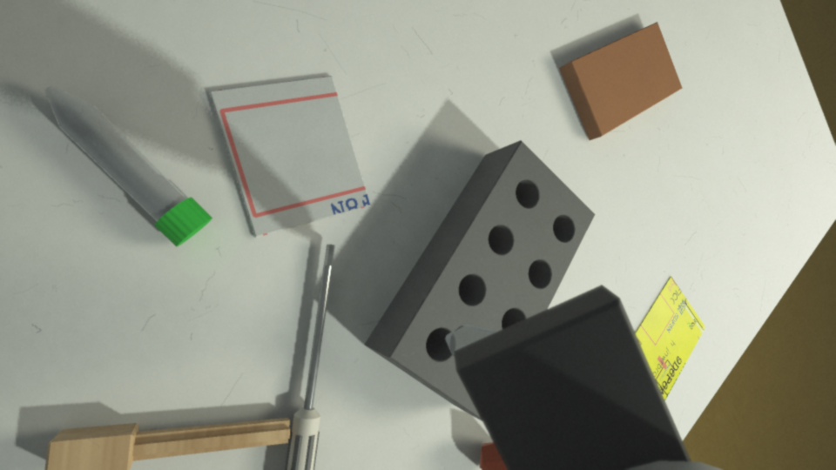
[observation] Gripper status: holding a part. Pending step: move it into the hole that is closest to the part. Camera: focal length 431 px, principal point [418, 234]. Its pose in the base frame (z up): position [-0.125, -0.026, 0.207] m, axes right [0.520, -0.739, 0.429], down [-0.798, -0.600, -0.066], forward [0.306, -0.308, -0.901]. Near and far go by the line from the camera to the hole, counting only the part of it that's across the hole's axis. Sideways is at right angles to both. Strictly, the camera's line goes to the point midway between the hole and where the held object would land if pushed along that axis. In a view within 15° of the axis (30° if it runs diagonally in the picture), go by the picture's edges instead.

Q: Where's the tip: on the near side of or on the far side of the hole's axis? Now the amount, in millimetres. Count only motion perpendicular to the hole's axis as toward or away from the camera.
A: 8.4 mm to the near side
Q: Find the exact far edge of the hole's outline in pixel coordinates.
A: [454, 348]
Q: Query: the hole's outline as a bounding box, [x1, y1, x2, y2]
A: [426, 327, 455, 361]
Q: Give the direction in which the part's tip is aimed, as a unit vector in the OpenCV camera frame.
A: [-0.43, 0.07, 0.90]
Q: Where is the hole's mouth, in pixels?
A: [440, 344]
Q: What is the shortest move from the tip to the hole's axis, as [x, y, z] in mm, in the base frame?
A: [-1.1, -9.0, 0.0]
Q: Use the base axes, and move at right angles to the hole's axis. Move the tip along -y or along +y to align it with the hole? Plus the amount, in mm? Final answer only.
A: 9.0 mm -y
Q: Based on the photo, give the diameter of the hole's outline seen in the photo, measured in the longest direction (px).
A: 34
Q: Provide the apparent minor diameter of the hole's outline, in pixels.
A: 28
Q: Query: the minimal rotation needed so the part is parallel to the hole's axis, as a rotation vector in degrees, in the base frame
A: [0, 0, 0]
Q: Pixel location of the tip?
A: [449, 338]
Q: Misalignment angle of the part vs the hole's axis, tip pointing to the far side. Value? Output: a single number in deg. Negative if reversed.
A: 0
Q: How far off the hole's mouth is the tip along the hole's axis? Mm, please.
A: 19.7 mm
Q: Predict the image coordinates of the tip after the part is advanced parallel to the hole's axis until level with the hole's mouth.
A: [427, 331]
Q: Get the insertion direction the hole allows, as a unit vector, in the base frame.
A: [0.00, 0.00, -1.00]
